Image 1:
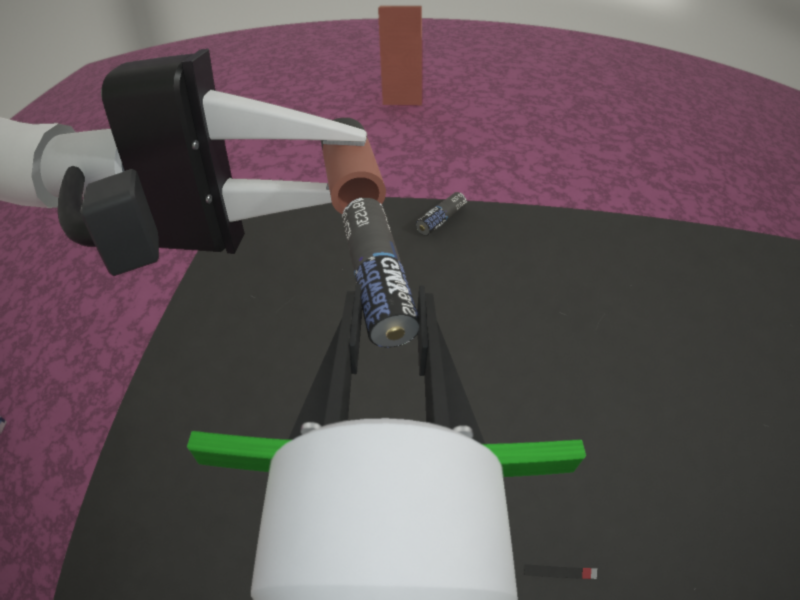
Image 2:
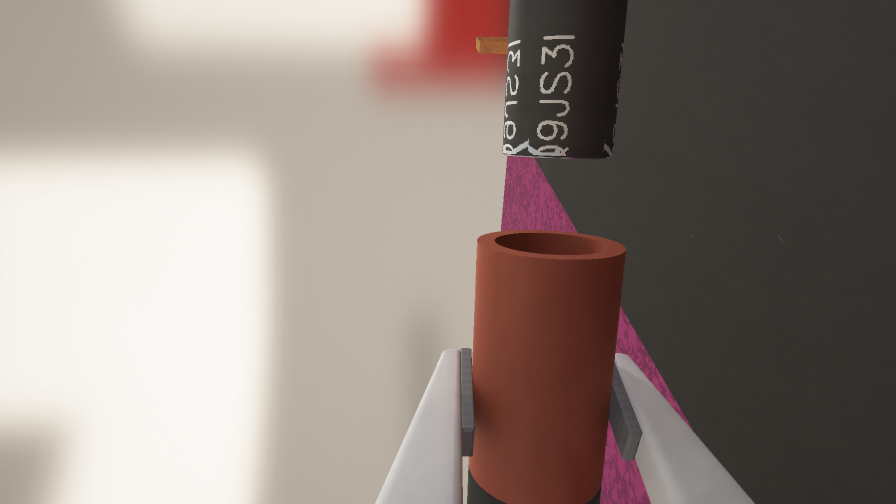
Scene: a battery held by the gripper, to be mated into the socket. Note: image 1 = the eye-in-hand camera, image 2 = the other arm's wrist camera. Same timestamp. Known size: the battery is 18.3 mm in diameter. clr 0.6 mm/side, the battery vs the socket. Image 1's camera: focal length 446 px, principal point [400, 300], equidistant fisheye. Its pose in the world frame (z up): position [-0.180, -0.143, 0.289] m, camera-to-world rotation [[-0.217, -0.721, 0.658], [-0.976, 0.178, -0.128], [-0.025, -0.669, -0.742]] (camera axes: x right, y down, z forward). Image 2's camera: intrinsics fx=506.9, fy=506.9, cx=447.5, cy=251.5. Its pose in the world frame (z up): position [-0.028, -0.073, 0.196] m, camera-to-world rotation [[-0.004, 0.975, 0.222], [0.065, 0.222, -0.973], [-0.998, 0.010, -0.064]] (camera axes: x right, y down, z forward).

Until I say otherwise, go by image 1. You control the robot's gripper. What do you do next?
It's lined up and straight, so guide it straight in.
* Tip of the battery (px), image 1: [363, 214]
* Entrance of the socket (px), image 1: [358, 195]
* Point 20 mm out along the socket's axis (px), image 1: [365, 221]
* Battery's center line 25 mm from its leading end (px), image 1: [373, 252]
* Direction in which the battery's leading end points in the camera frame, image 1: [-0.22, -0.74, 0.64]
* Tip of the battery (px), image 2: [556, 156]
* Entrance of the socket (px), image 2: [549, 242]
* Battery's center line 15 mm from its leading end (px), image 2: [563, 63]
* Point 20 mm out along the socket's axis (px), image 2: [557, 126]
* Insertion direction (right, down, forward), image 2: [-0.02, 0.98, 0.22]
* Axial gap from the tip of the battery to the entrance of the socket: 15.0 mm
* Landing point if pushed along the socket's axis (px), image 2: [550, 243]
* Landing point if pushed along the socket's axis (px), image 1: [358, 195]
